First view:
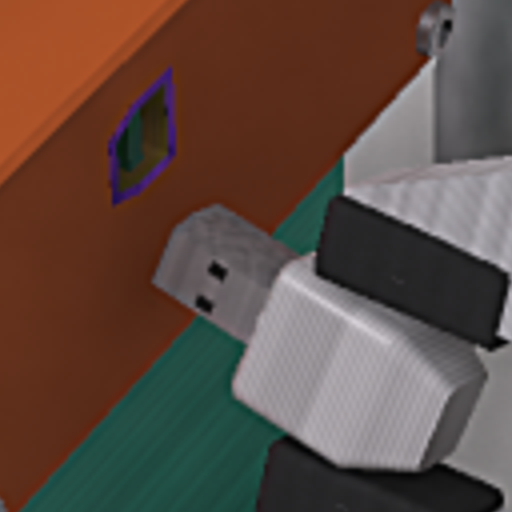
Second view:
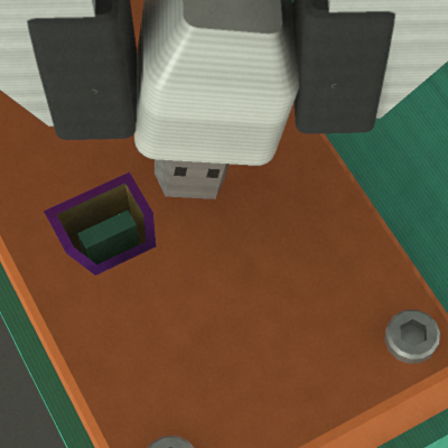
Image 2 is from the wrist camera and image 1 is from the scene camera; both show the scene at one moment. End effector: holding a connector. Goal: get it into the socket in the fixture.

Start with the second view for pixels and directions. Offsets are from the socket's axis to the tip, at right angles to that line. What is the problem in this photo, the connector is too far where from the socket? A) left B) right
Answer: B
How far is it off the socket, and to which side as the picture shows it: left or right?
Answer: 10.2 mm to the right
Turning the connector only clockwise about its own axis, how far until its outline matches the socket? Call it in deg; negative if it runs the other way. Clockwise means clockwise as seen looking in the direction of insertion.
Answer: -27
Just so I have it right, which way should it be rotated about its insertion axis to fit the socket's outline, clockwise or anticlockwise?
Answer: Anticlockwise
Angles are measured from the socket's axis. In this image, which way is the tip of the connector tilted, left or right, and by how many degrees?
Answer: Left, 9 degrees
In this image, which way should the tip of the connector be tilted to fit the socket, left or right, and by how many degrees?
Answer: Right, 9 degrees
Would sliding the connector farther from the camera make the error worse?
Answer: Yes
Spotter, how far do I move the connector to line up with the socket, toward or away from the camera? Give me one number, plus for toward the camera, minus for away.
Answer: +3.4 mm
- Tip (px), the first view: (181, 247)
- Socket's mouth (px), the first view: (142, 142)
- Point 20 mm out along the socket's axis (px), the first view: (330, 222)
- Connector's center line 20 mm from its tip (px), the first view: (359, 361)
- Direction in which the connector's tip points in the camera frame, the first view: [-0.78, -0.44, 0.45]
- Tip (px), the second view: (189, 170)
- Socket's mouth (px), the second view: (106, 225)
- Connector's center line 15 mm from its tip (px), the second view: (208, 93)
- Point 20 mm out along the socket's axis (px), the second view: (84, 129)
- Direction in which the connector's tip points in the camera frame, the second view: [-0.19, 0.44, 0.88]
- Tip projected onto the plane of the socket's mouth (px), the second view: (190, 188)
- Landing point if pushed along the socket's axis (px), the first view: (145, 231)
